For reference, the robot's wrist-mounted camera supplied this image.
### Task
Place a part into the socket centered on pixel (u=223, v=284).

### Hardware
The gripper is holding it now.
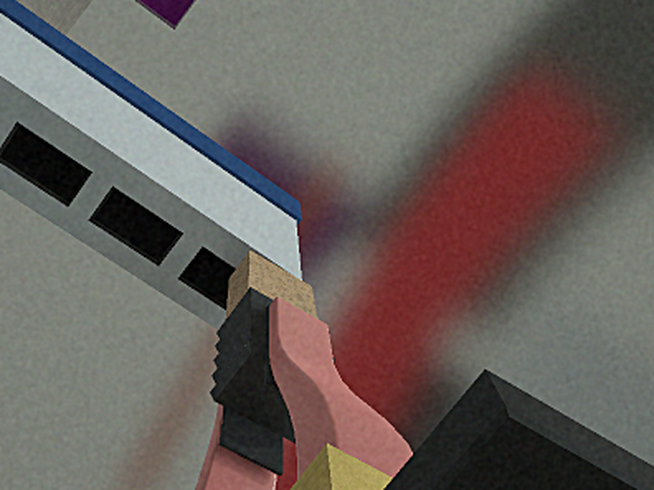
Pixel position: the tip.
[270, 281]
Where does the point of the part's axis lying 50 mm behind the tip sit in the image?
[276, 395]
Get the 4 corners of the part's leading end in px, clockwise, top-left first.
[250, 250], [309, 285], [290, 310], [231, 276]
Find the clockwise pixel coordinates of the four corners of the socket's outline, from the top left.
[203, 250], [265, 291], [243, 318], [181, 278]
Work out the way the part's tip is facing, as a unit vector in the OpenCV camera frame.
[-0.03, -0.32, 0.95]
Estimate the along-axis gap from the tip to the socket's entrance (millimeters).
1.1 mm
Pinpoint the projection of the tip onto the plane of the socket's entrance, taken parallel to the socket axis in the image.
[270, 279]
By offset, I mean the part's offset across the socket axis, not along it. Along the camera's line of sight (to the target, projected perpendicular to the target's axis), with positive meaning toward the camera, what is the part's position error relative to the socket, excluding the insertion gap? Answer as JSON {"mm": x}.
{"mm": 3.1}
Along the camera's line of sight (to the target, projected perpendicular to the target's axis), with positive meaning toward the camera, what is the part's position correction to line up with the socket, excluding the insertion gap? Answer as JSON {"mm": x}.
{"mm": -3.1}
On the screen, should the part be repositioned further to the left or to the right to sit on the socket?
It should be repositioned further to the left.
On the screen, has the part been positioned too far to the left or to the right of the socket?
It has been positioned too far to the right.
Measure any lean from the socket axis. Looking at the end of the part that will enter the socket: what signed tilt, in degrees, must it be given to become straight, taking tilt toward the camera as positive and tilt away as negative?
-2°
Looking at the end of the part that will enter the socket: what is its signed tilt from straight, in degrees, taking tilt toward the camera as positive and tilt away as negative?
2°
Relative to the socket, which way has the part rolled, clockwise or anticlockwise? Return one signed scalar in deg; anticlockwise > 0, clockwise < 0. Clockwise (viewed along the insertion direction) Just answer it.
+3
